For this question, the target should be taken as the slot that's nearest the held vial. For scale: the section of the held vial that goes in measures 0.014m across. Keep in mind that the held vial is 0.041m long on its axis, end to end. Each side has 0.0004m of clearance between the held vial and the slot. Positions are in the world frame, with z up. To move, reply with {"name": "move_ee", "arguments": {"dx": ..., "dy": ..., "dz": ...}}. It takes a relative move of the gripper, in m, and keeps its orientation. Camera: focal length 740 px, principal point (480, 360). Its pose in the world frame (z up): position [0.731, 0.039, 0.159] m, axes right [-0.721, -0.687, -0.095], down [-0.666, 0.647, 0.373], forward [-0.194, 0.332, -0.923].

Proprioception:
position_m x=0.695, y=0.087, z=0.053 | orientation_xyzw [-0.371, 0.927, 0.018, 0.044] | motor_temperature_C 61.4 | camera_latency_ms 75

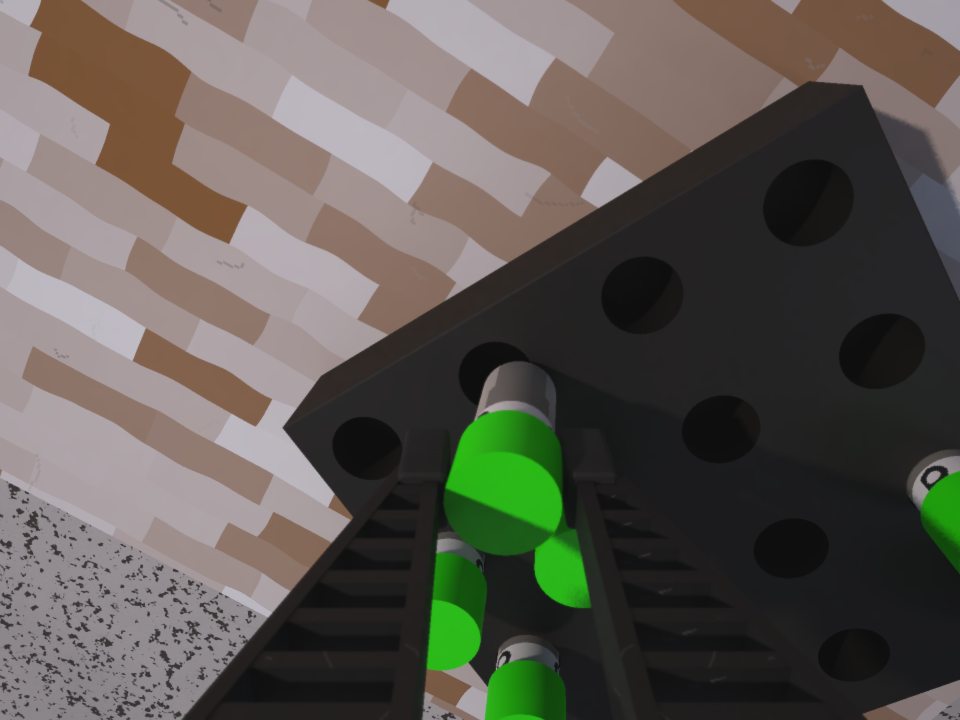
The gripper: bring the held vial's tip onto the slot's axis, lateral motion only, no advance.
{"name": "move_ee", "arguments": {"dx": 0.005, "dy": 0.001, "dz": 0.000}}

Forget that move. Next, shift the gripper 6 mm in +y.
{"name": "move_ee", "arguments": {"dx": 0.000, "dy": 0.006, "dz": 0.000}}
